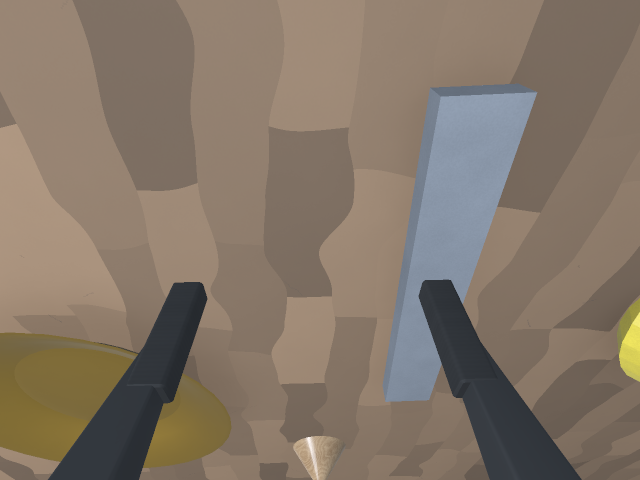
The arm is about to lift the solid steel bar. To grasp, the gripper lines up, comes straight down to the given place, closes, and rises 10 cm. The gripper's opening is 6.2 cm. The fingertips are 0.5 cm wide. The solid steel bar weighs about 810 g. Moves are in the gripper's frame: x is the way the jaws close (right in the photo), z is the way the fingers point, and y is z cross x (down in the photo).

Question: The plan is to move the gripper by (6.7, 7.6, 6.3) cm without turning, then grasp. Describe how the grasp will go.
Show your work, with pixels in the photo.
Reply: Open fingertips: (373, 299) and (477, 297)
Their height above the table: 0.7 cm
Way in: clear.
The fingers overlap it by 0.7 cm from their tips.
Width at the pads: 3.4 cm
Once gripped, the pads press on it head-on.
Weight: about 810 g
Center of mass: (429, 296), 0.2 cm horizontally from the middle of where it's gripped
The pads can hold that.
Answer: It's held firmly, and lifts cleanly.
